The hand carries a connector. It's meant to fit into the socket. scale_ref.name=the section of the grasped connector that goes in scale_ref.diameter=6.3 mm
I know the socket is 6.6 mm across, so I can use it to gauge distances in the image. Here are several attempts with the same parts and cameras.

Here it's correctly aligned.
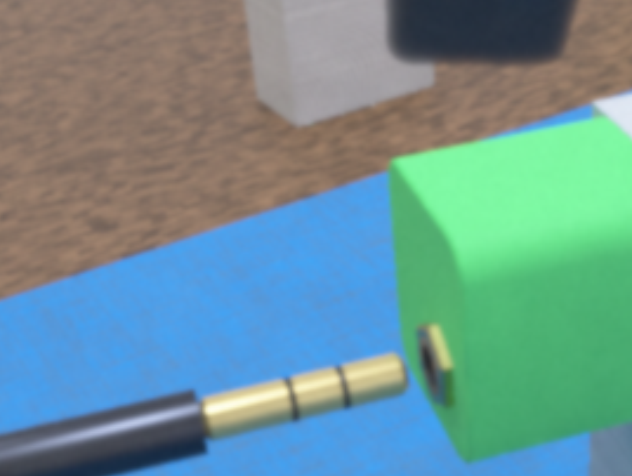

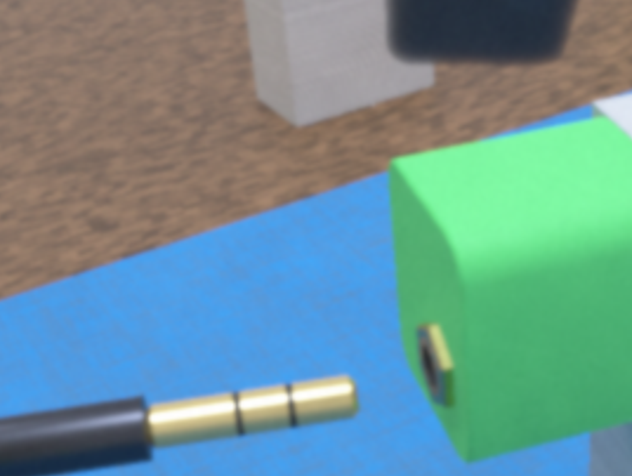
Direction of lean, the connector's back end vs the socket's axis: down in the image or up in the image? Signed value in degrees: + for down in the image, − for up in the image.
-5
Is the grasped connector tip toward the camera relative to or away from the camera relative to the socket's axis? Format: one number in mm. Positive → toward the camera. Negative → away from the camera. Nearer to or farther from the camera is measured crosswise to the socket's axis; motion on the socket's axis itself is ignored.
0.3

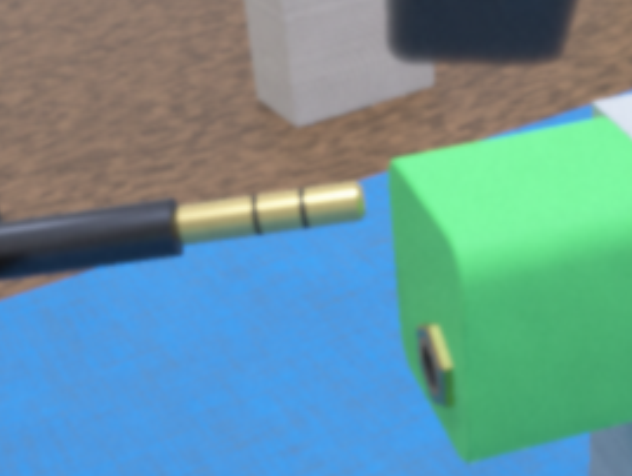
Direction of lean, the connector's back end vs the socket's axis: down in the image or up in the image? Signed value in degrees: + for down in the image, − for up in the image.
-5
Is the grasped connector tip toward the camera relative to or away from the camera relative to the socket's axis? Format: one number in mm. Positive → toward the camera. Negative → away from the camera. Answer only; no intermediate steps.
-15.6

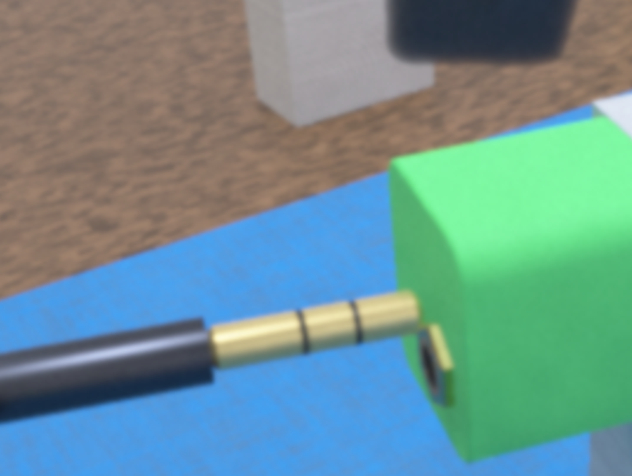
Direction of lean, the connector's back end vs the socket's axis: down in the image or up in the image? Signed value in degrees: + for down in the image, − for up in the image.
-2
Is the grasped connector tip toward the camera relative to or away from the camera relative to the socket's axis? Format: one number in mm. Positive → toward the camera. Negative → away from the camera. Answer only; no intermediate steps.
6.2
